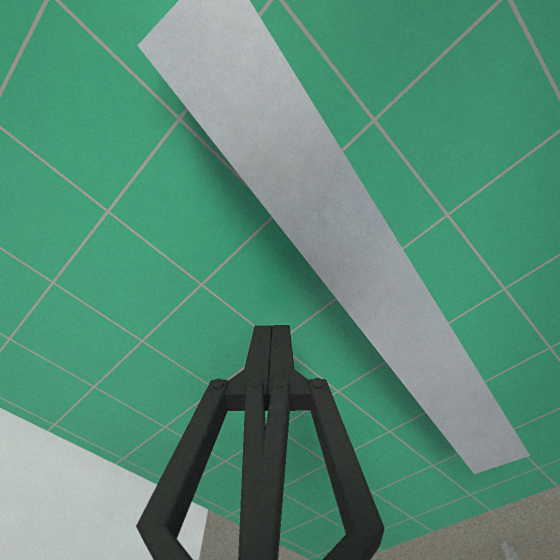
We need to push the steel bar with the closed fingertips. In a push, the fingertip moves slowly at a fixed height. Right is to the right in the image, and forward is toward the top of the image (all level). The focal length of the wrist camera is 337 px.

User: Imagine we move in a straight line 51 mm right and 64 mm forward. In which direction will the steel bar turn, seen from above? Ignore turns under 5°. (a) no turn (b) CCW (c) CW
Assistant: c
